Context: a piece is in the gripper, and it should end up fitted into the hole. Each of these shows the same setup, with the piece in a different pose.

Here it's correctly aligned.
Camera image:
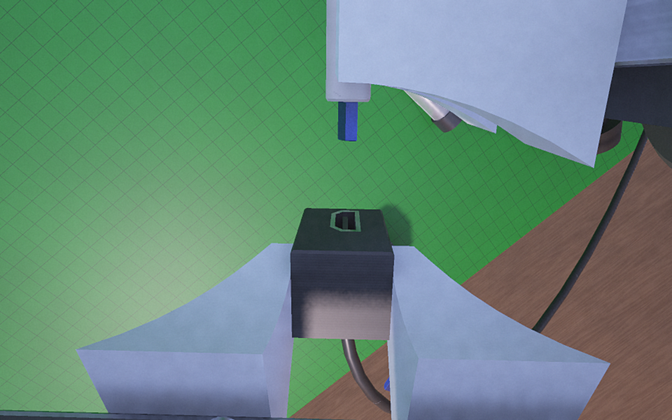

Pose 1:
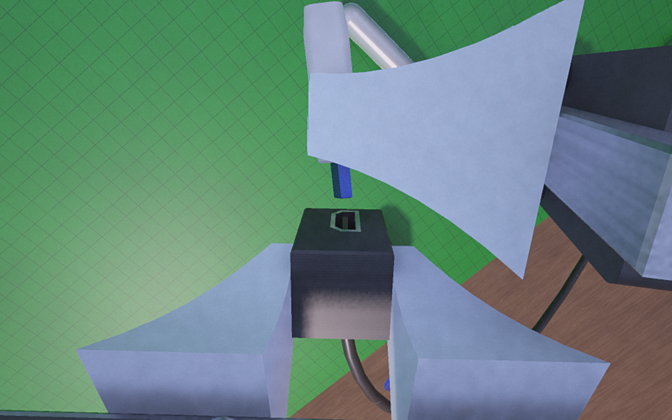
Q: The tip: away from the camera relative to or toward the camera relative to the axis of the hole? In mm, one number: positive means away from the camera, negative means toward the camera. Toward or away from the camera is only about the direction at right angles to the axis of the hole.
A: -1.5
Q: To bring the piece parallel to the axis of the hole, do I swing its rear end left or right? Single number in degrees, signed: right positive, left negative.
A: 7
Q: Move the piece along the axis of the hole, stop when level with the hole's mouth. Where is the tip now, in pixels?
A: [342, 222]
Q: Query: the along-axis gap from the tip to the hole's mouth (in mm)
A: 7.5 mm
